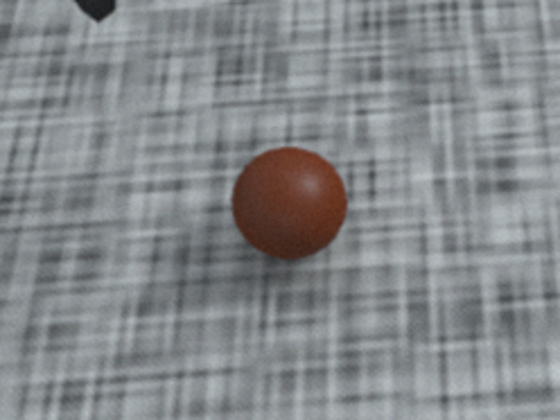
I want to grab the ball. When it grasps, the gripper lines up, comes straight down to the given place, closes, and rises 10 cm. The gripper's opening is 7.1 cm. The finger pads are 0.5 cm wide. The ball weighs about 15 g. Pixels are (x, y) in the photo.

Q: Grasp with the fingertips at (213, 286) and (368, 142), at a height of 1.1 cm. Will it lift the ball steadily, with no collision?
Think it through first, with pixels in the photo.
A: Way in: clear.
The fingers overlap it by 2.5 cm from their tips.
Width at the pads: 3.5 cm
Once gripped, the pads press on it head-on.
Weight: about 15 g
Center of mass: (290, 203), 0.1 cm horizontally from the middle of where it's gripped
The pads can hold that.
Answer: Yes
